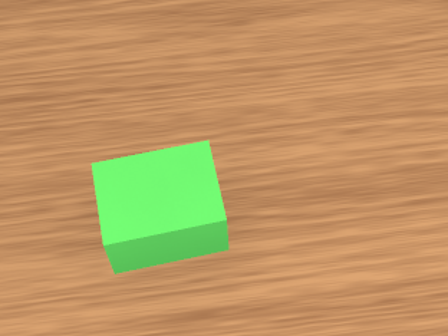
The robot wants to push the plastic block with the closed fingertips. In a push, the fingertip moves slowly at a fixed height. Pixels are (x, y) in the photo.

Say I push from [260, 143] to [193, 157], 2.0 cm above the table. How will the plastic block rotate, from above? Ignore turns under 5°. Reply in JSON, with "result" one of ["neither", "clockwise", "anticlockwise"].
{"result": "anticlockwise"}
